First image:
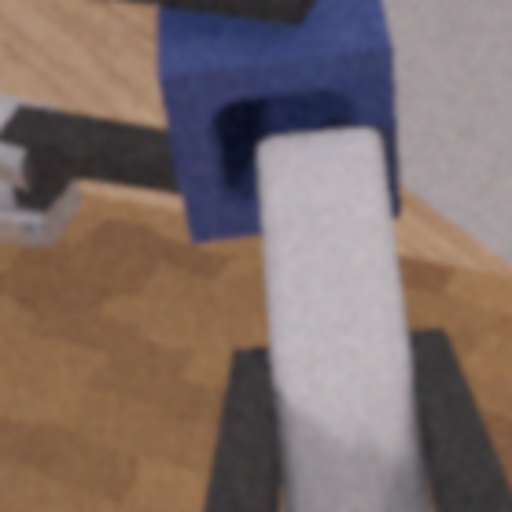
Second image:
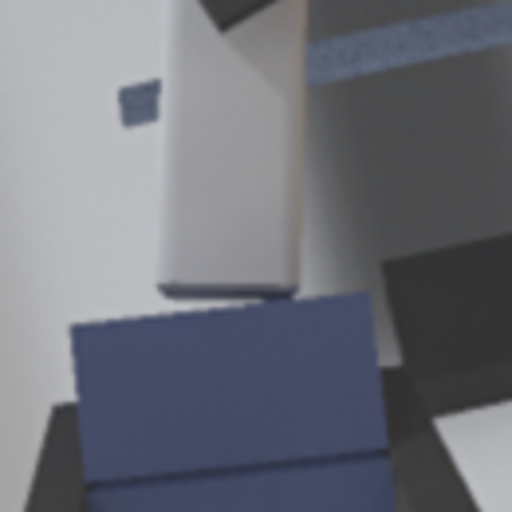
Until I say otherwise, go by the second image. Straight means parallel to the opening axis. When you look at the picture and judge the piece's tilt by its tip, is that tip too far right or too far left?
The tip is too far left.
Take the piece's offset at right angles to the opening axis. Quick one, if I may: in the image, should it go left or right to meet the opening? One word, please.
left
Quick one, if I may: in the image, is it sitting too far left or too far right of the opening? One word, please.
right
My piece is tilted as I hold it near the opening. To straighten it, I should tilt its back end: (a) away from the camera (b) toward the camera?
a
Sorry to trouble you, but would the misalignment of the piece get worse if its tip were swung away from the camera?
Yes
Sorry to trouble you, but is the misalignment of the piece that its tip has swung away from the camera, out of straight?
Yes
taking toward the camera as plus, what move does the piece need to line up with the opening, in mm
+5 mm
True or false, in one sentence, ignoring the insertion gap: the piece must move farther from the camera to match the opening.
False, it must not move farther from the camera.
